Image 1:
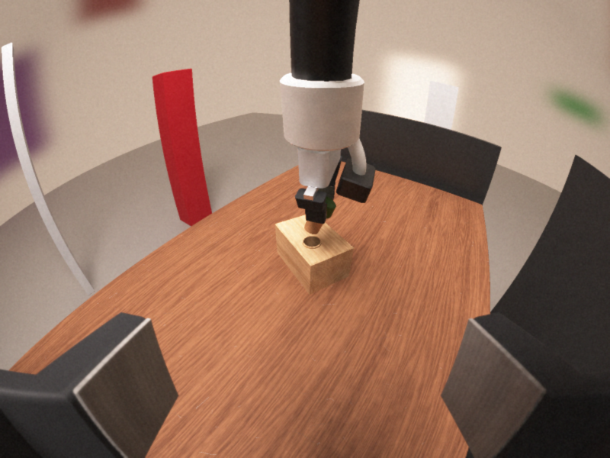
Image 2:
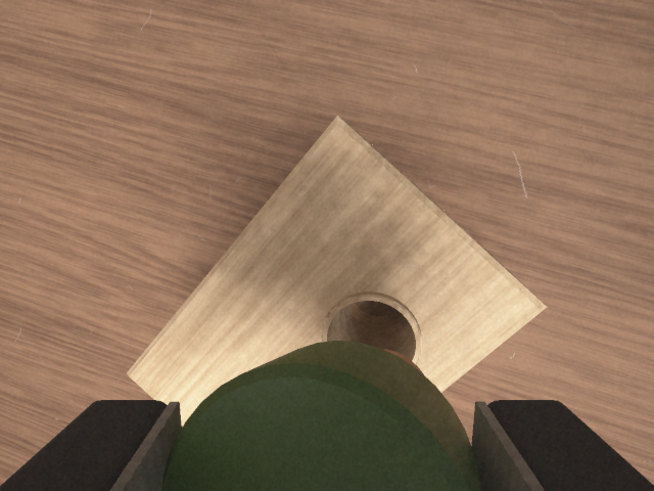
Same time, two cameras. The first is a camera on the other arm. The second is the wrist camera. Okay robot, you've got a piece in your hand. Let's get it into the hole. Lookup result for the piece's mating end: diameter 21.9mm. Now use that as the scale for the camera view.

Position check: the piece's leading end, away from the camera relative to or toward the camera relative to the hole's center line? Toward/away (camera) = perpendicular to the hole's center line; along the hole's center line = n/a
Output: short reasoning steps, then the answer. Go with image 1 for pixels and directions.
Image 1: tip at (311,229), hole at (311,241)
Image 2: tip at (382,398), hole at (370,342)
Let g be the gap along the axis, d the offset away from image 1's camera, and s the offset to the right in image 1
s ≈ -1.5 mm
In image 1 it looks 14.7 mm out along the axis: 0.78 g + 0.62 d = 14.7
In image 2 it looks 4.0 mm across the axis (right is positive): -0.93 d - 0.37 s = 4.0
Solving: g = 21.8 mm, d = -3.7 mm
Final answer: Toward

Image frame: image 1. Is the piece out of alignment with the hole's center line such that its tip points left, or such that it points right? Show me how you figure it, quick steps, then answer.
Tip at (311,229)
10 mm back along its center line: (314,223)
If it were straight, that would be at (311,223)
The difference has a component of 2.7 px right
At about 0.8 px/mm, that's 2.7 / 0.8 = 3.4 mm
Its tail end leans asin(3.4 / 10) = 20° that way, so its tip points left
Final answer: Left

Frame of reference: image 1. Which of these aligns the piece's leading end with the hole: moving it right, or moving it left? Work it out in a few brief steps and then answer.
Tip at (311,229), hole at (311,241)
Gap along the axis ≈ 21.8 mm
Pushed straight in, it lands at (310,243)
Its miss has a component of 1.1 px left
Scale that way ≈ 0.75 px/mm
Offset = 1.1 / 0.75 = 1.5 mm
Final answer: Right

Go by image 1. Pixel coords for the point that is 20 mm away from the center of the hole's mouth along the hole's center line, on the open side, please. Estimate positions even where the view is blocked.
(312,229)

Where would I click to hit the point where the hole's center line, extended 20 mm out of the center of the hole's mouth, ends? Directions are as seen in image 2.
(363,389)

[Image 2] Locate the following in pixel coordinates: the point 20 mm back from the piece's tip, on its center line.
(361,439)

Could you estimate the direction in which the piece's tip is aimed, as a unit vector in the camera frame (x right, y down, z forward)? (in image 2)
[0.30, 0.12, 0.95]

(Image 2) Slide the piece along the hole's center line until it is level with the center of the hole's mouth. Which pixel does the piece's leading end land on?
(386,345)
